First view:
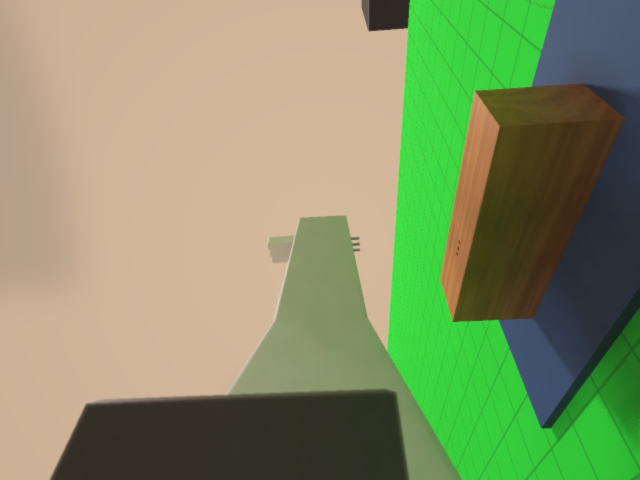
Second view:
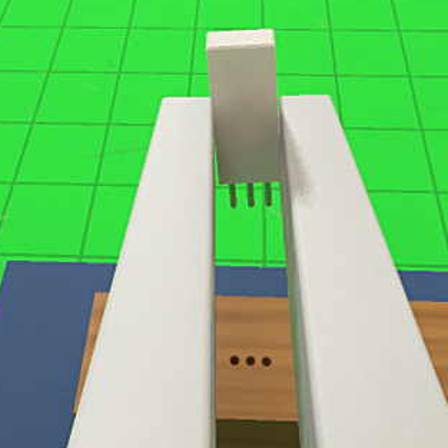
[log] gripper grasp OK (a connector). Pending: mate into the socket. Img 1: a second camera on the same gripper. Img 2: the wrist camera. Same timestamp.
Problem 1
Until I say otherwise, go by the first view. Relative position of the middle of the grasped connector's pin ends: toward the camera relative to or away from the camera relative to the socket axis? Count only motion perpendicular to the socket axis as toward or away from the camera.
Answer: away
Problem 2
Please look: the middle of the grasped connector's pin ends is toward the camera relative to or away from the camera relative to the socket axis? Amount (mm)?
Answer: away, 3 mm
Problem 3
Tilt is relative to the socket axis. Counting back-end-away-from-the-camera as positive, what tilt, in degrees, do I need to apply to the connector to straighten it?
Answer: -3 degrees
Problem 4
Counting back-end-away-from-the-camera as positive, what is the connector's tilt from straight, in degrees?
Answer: 3 degrees
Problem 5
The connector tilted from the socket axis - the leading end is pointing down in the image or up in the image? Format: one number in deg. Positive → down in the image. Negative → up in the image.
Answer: -1
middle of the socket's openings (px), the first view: (458, 248)
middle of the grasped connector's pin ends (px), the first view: (359, 243)
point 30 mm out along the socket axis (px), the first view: (364, 253)
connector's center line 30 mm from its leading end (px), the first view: (271, 250)
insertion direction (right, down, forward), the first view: [1.00, -0.05, -0.05]
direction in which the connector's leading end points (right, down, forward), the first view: [0.99, -0.07, -0.09]
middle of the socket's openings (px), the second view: (250, 360)
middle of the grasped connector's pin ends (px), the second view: (251, 204)
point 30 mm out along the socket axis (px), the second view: (250, 235)
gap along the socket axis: 31 mm
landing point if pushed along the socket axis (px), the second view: (251, 335)
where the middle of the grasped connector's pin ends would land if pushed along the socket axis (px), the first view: (454, 239)
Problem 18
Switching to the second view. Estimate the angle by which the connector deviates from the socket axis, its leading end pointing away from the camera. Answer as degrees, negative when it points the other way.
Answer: -1
